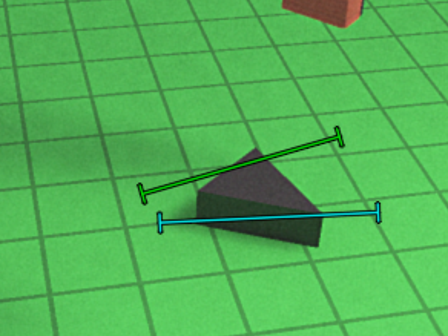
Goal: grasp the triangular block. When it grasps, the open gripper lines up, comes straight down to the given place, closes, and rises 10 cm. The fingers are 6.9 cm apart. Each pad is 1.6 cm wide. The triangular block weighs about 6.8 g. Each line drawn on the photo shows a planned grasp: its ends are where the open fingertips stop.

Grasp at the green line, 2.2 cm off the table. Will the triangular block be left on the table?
Yes
